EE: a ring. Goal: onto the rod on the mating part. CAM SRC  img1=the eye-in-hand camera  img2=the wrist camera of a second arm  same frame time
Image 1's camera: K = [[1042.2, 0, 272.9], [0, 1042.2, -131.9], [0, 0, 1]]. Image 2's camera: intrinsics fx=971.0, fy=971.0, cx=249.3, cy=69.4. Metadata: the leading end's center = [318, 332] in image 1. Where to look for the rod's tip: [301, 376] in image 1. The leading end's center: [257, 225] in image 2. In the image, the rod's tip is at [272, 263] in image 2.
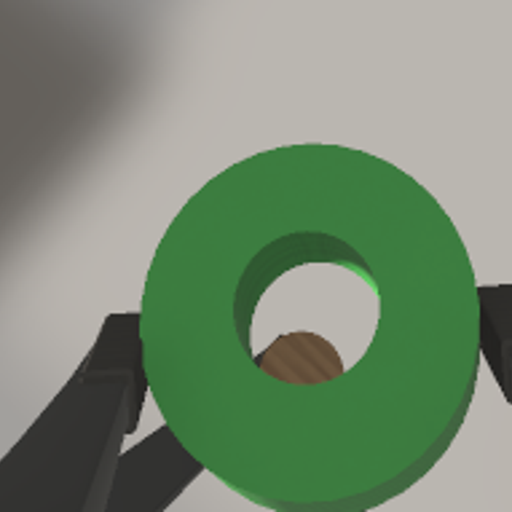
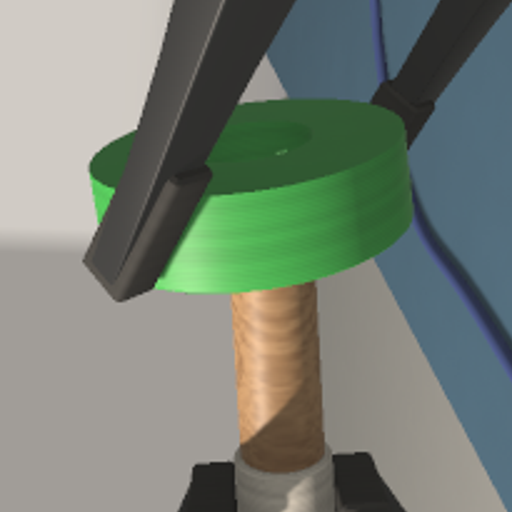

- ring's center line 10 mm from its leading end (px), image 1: [307, 309]
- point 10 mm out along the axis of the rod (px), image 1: [300, 355]
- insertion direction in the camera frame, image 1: [0.04, 0.64, 0.77]
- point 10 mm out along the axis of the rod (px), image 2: [267, 188]
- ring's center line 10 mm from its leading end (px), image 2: [248, 155]
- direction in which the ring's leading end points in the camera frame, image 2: [0.13, 0.97, 0.21]
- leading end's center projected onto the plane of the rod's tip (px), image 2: [259, 253]
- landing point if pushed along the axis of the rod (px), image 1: [318, 340]

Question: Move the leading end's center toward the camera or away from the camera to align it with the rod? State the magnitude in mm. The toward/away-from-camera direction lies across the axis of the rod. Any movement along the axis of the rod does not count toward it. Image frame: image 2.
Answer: 4.7 mm toward

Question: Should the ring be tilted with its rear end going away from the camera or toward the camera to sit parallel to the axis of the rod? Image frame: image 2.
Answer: away

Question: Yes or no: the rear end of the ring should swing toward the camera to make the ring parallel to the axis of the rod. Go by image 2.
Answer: no

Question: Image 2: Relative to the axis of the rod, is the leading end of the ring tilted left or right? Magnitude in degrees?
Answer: 4° right

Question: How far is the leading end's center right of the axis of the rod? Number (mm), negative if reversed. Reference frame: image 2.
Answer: -1.6

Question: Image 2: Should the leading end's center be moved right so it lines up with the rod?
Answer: yes

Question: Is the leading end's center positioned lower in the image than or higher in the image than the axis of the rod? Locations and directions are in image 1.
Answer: higher

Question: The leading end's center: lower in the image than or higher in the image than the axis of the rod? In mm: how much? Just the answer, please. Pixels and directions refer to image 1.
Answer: 4.4 mm higher
